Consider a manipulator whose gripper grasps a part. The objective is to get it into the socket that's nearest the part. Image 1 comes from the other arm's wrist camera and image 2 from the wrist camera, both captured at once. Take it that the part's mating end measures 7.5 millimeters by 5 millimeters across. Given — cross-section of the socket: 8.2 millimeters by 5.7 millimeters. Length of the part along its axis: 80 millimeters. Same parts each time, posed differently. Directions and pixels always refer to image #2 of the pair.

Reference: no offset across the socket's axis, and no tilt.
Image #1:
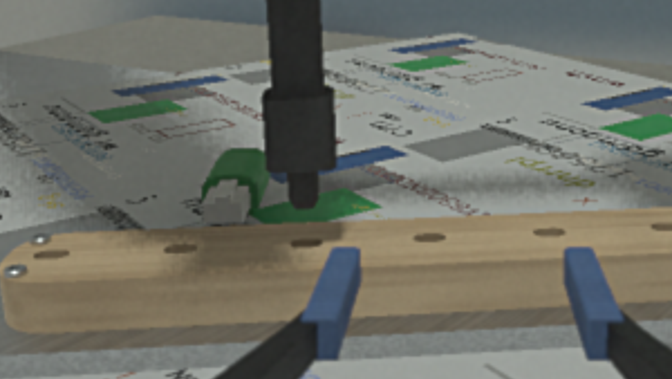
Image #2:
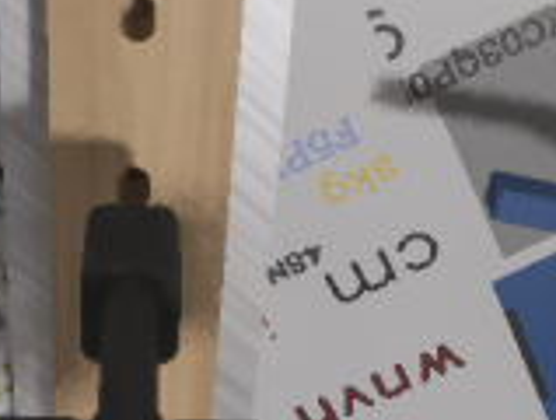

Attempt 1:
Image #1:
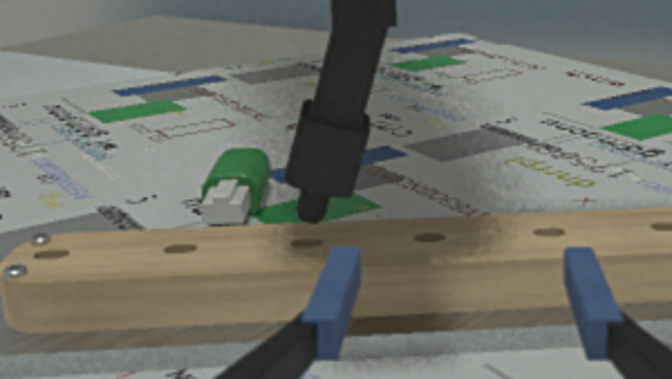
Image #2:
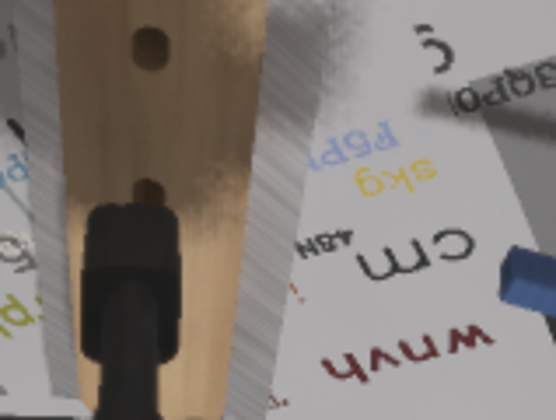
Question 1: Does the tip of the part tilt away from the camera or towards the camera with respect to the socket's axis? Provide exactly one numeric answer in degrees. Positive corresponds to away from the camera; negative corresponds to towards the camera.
17
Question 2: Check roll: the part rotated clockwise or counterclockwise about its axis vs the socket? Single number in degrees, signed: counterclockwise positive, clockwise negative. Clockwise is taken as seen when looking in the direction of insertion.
0
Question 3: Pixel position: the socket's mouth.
[148, 197]

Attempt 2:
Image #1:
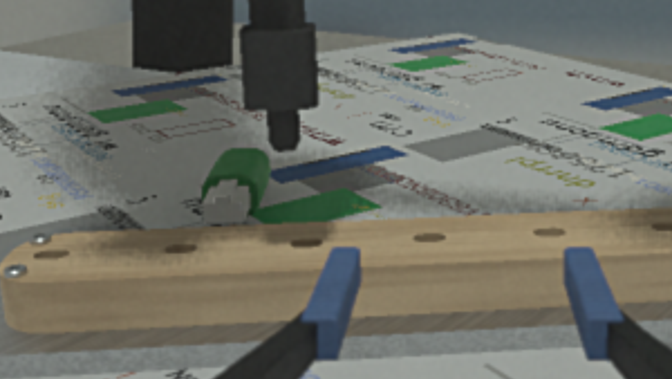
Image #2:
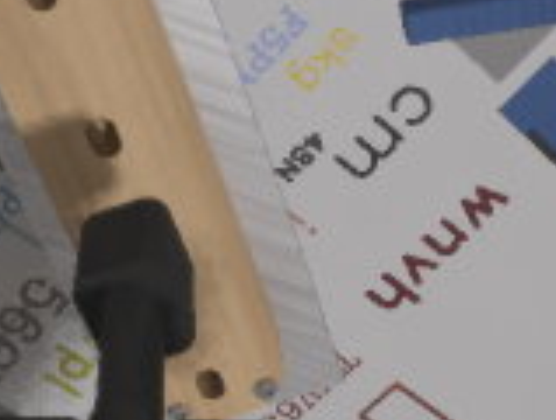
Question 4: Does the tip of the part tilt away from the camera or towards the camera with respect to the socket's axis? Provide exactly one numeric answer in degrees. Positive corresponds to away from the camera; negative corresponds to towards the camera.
0
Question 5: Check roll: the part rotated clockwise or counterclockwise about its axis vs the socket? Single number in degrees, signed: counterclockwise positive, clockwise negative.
1
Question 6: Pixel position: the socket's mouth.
[103, 138]
